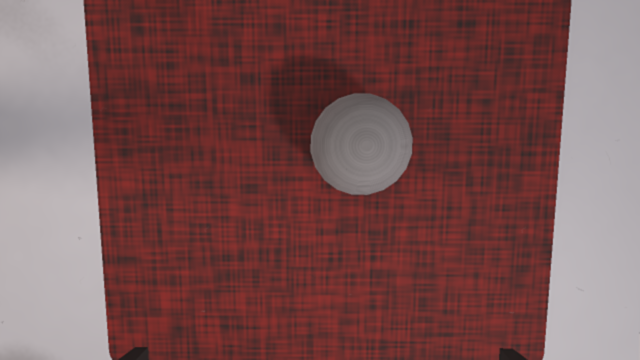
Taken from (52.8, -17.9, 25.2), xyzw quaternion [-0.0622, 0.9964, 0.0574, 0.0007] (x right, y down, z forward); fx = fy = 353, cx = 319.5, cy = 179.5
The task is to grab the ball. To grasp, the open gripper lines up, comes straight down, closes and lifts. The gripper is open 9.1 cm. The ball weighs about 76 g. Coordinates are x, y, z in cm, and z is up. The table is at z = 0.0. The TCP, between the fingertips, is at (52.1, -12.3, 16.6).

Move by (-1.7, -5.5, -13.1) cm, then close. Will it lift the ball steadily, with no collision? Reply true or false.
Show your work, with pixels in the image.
Open fingertips: (288, 145) and (437, 145)
Their height above the table: 3.5 cm
Way in: clear.
The fingers overlap it by 2.7 cm from their tips.
Width at the pads: 6.0 cm
Once gripped, the pads press on it about 10° from head-on.
Weight: about 76 g
Center of mass: (360, 144), 0.0 cm horizontally from the middle of where it's gripped
The pads can hold that.
Answer: true

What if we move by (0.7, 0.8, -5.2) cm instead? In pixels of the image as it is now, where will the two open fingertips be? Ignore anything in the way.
(191, 294) and (414, 295)

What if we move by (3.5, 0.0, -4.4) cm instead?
(112, 275) and (350, 276)
